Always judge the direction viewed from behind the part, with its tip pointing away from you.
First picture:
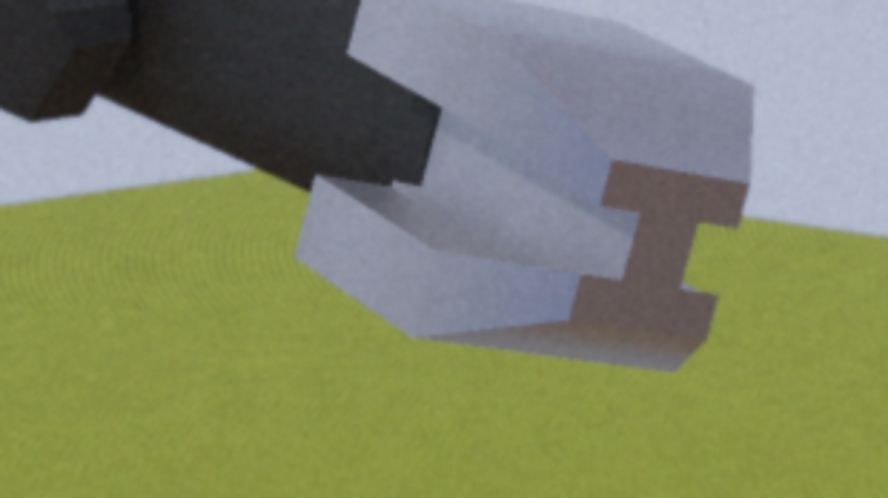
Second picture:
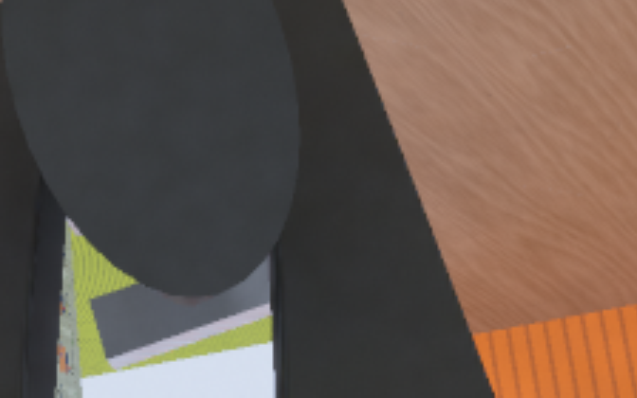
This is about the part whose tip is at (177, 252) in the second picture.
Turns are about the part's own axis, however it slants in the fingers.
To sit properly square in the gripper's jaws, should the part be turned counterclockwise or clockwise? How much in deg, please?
Clockwise, 17°
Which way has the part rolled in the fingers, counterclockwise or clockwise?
Counterclockwise
